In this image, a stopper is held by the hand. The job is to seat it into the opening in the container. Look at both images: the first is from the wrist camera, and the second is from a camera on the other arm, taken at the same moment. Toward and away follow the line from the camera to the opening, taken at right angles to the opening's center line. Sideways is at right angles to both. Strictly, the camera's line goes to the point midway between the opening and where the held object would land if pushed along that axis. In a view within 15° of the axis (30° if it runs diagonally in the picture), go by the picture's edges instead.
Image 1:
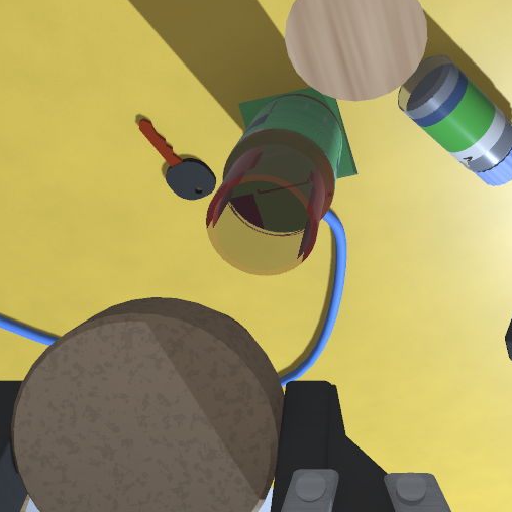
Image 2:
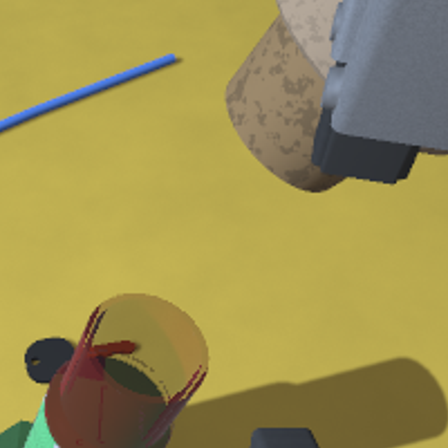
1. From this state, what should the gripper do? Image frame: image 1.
Tilt the stopper's back end 7° right and 15° to the far side, pivoting on its leading end. Shift the stopper 0.9 mm right and 1.5 mm to the far side. Then slide it straight in.
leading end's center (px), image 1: (199, 372)
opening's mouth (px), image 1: (261, 227)
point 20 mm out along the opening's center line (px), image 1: (250, 254)
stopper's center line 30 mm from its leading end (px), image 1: (147, 439)
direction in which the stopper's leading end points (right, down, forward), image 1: [0.02, -0.14, 0.99]
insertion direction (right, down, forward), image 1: [0.01, -0.41, 0.91]
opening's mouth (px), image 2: (147, 345)
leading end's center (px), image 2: (283, 131)
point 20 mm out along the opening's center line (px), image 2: (172, 304)
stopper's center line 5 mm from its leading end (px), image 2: (302, 113)
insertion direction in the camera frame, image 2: [-0.24, 0.56, 0.79]
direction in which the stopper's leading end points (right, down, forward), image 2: [-0.49, 0.45, 0.74]
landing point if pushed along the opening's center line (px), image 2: (153, 347)
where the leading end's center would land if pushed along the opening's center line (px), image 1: (260, 222)
